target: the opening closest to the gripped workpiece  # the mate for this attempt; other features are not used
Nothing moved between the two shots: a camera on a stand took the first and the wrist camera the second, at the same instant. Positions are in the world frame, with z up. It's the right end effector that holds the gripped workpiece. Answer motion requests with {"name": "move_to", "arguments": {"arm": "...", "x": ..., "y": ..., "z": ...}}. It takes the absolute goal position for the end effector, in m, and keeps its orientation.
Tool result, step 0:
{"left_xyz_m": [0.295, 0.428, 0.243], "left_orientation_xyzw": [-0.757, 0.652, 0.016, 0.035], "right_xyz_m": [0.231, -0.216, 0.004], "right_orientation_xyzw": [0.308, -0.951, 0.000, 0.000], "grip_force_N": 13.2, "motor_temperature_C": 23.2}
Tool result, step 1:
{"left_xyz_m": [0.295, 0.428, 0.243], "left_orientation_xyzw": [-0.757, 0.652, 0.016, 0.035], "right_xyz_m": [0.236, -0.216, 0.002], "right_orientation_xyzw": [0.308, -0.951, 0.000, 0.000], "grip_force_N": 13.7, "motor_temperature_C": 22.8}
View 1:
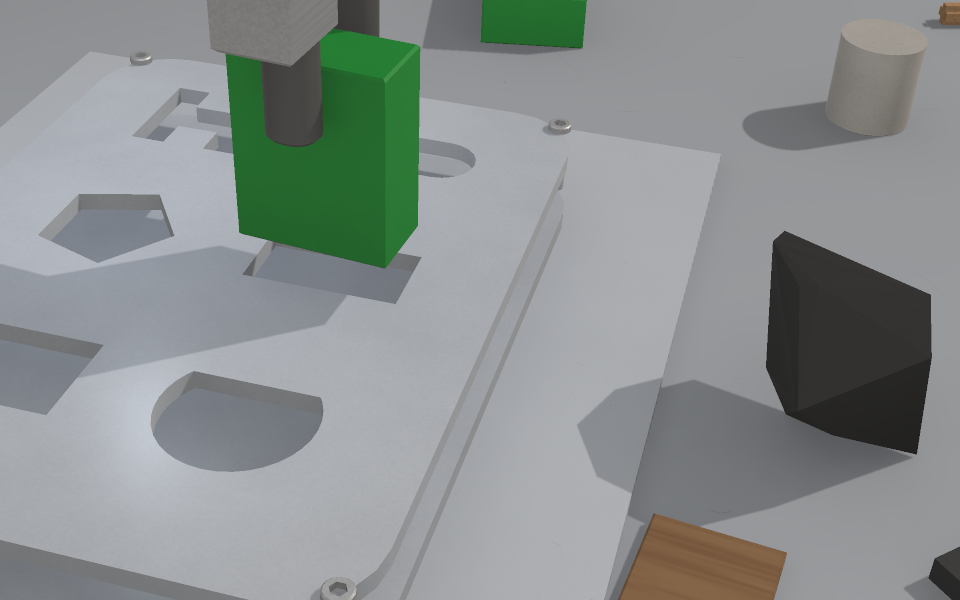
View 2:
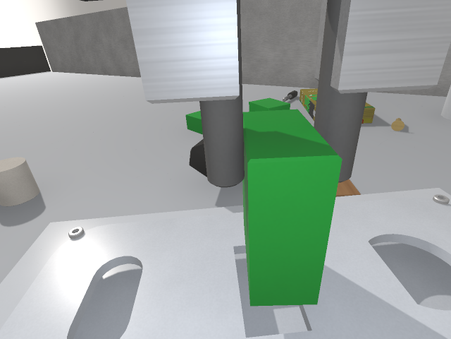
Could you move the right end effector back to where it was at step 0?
{"name": "move_to", "arguments": {"arm": "right", "x": 0.231, "y": -0.216, "z": 0.004}}
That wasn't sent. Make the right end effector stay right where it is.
{"name": "move_to", "arguments": {"arm": "right", "x": 0.236, "y": -0.216, "z": 0.002}}
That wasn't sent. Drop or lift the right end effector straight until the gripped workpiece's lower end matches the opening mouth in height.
{"name": "move_to", "arguments": {"arm": "right", "x": 0.236, "y": -0.216, "z": -0.010}}
